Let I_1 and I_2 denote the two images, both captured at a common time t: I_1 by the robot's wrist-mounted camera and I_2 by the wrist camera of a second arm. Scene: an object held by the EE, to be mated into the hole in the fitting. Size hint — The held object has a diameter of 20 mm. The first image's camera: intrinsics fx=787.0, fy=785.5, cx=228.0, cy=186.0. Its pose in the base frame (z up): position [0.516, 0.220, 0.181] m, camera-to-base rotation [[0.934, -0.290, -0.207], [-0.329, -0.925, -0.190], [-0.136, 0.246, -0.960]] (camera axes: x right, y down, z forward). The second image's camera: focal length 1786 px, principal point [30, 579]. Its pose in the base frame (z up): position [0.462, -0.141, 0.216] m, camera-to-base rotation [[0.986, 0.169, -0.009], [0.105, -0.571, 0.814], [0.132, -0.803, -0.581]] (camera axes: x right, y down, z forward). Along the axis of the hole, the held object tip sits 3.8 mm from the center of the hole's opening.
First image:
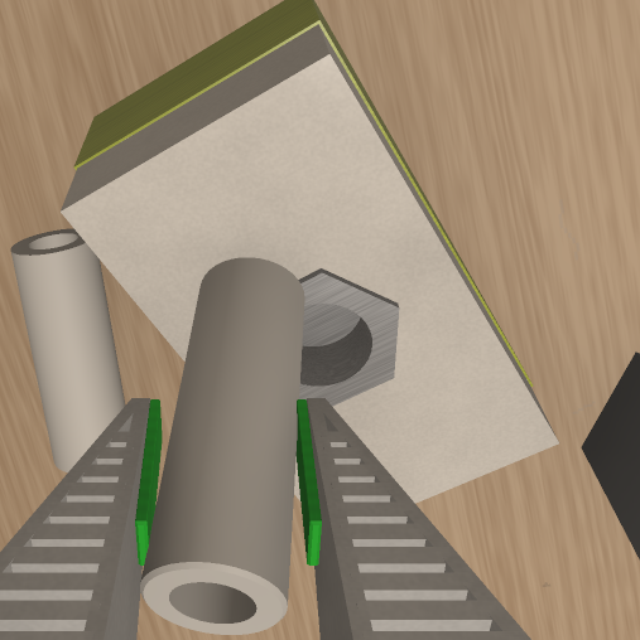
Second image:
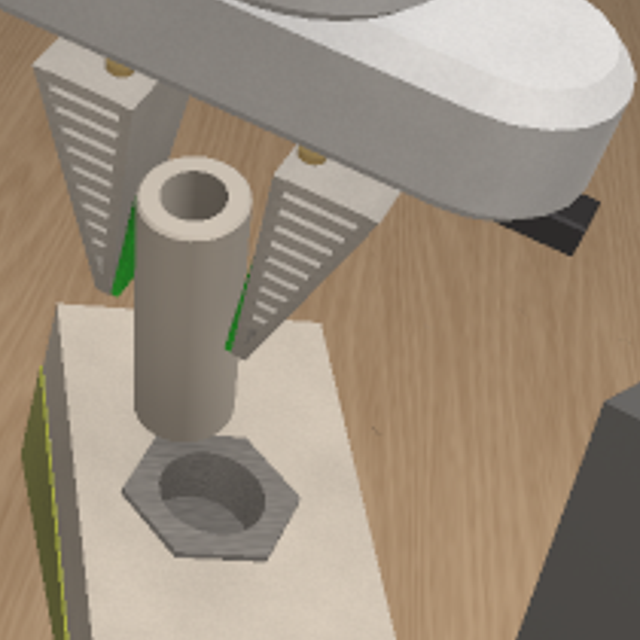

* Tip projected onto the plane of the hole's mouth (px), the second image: [179, 415]
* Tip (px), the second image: [184, 402]
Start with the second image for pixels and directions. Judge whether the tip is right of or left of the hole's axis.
Left
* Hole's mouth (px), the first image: [320, 346]
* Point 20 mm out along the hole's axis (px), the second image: [237, 421]
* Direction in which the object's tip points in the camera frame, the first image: [0.12, -0.62, 0.78]
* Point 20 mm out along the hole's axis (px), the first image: [332, 416]
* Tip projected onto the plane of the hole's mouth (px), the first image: [251, 284]
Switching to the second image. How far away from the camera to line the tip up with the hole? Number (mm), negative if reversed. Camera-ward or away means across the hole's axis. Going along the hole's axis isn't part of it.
-17.7
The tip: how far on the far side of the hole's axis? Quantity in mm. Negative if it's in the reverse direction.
17.7
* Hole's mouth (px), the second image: [212, 492]
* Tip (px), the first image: [251, 295]
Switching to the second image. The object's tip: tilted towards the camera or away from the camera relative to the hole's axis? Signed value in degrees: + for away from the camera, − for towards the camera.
9.7
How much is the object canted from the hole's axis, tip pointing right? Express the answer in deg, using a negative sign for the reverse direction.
8.8
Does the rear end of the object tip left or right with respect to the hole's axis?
Left
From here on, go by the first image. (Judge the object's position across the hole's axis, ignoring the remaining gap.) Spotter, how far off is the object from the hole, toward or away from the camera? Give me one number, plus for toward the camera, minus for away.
+16.7 mm
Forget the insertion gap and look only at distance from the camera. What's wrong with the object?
Too close to the camera.
